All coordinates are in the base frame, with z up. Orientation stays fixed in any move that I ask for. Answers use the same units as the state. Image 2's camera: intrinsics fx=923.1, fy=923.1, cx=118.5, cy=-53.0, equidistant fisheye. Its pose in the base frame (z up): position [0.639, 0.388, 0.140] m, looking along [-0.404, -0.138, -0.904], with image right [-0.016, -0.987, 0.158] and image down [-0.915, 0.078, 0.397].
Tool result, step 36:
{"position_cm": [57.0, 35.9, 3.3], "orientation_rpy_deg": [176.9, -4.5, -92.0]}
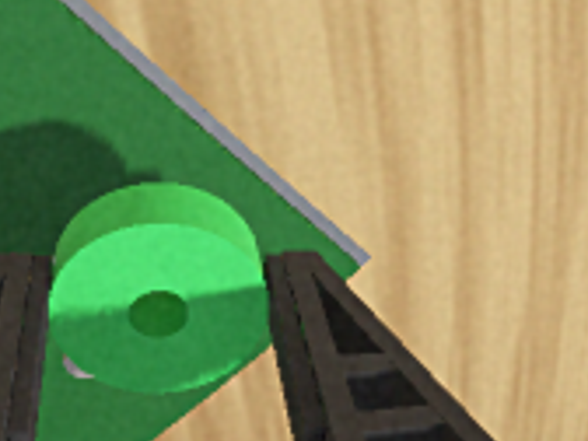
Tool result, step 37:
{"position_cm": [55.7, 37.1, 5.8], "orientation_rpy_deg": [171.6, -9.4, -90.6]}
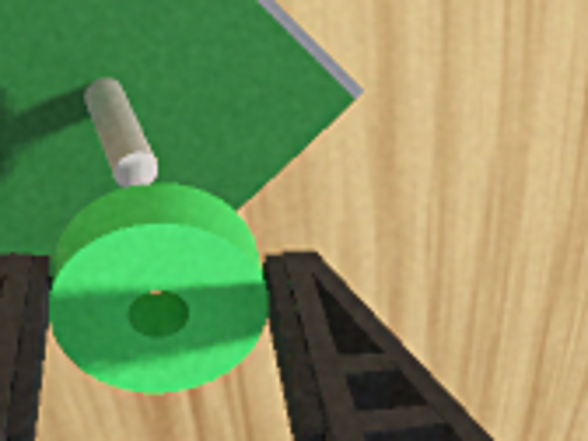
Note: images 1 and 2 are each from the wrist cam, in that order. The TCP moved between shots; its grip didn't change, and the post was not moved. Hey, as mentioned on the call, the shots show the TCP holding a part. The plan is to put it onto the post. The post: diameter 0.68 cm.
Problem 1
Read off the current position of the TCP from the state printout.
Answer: [55.7, 37.1, 5.8]

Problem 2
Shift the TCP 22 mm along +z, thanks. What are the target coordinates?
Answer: [55.7, 37.1, 8.0]

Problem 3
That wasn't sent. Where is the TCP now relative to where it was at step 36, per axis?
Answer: [-1.3, 1.2, 2.5]

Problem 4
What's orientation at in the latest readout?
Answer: [171.6, -9.4, -90.6]
